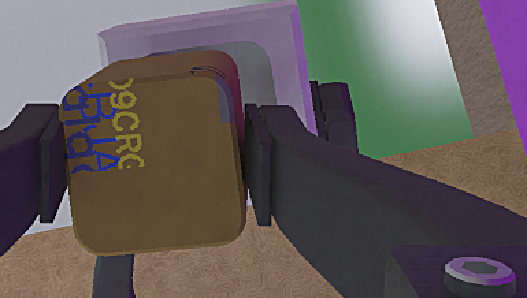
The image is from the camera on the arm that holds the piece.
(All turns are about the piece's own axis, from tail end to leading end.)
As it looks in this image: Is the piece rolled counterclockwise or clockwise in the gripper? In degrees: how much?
Counterclockwise, 7°

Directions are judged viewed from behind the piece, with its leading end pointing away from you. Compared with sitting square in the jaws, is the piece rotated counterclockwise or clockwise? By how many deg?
Counterclockwise, 7°

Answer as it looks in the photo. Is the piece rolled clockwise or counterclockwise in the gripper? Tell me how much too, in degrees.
Counterclockwise, 7°
